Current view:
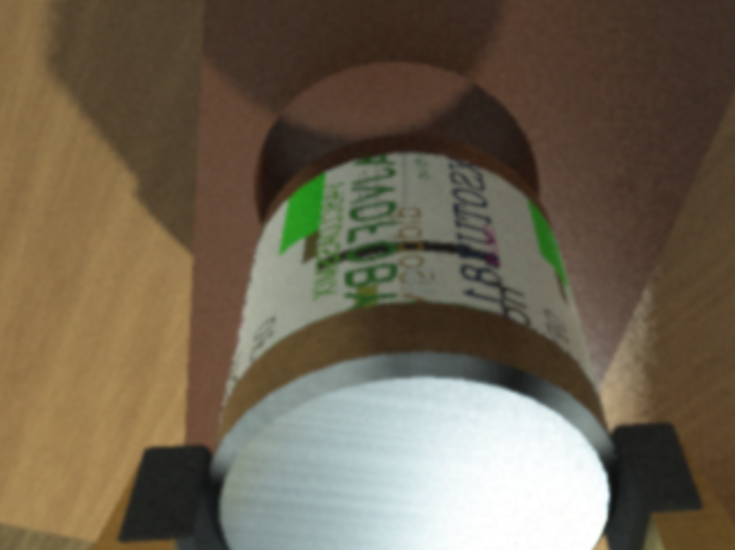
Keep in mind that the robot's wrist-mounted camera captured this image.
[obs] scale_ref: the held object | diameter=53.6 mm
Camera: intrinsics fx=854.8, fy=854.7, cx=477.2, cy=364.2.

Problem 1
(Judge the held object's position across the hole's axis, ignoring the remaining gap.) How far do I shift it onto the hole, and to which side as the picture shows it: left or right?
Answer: 1.4 mm to the left
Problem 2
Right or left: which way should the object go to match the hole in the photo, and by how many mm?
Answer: Left, 1.4 mm
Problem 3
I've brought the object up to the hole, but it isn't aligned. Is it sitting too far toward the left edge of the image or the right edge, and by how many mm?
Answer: The right edge, 1.4 mm
